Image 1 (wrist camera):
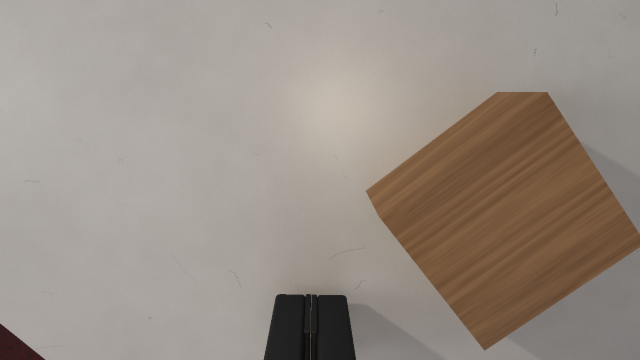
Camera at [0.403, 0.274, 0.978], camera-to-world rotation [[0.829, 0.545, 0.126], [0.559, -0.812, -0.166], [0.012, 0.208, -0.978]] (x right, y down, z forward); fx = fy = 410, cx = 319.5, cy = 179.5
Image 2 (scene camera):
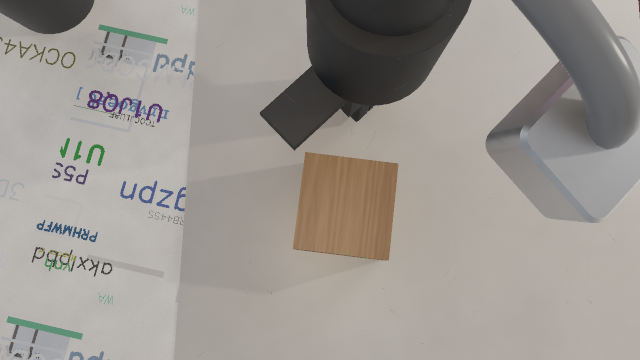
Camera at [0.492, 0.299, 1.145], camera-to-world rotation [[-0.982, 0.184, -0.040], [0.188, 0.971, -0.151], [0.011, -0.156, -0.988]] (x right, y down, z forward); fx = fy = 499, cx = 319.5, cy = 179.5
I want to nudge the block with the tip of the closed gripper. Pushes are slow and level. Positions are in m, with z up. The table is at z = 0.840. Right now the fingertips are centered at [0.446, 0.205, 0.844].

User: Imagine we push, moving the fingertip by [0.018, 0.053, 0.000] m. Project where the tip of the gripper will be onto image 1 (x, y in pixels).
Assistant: [440, 233]

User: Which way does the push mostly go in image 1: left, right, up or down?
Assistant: right

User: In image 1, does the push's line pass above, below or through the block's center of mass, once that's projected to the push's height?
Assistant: Through it

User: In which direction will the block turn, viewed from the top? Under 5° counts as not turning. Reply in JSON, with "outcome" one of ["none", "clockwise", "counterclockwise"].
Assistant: {"outcome": "none"}
